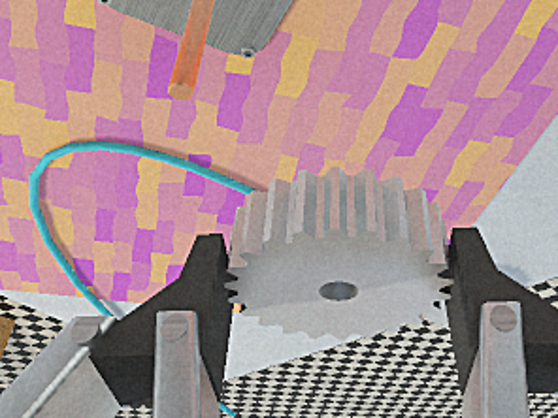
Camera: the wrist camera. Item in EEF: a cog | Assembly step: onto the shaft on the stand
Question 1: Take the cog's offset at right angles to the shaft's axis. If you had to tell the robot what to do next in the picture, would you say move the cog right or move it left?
I'd say move it left.
